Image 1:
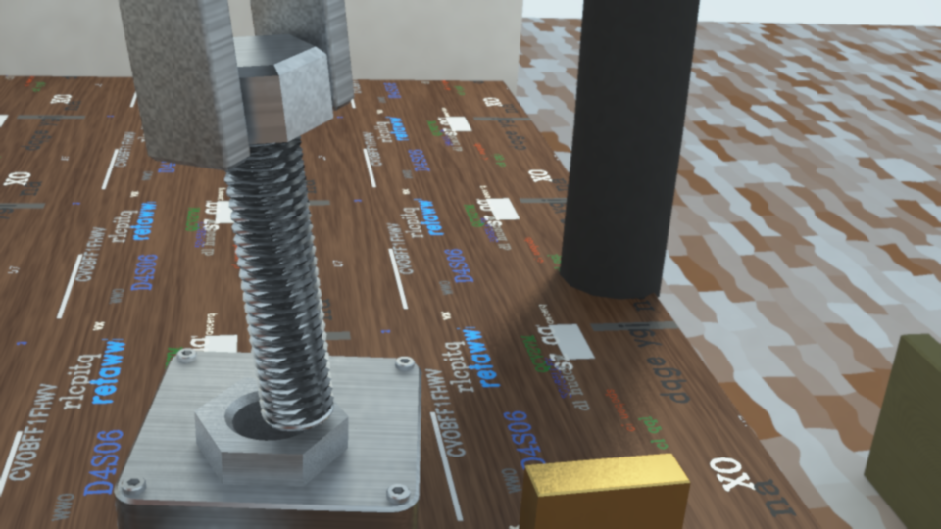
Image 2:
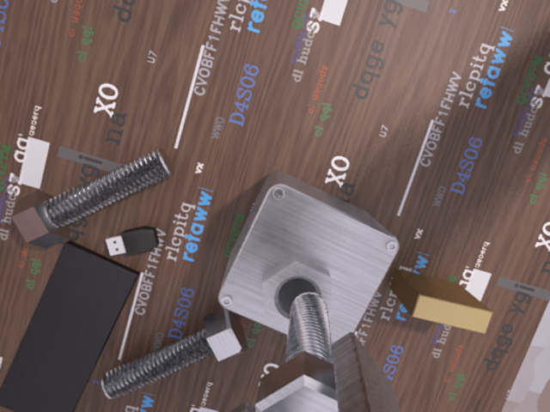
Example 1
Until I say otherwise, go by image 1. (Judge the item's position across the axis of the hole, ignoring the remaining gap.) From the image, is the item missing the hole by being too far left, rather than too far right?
No
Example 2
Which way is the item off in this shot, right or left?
It's off to the right.
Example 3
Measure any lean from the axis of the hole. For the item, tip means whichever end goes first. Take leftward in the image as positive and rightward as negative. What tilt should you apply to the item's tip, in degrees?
6°
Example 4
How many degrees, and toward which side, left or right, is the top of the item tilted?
6 degrees, left
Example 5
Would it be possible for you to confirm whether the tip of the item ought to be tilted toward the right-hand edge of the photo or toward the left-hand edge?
It ought to be tilted toward the left-hand edge.
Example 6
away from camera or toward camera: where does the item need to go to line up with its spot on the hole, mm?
away from camera, 3 mm
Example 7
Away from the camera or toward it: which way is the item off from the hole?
toward
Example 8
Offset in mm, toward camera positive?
3 mm
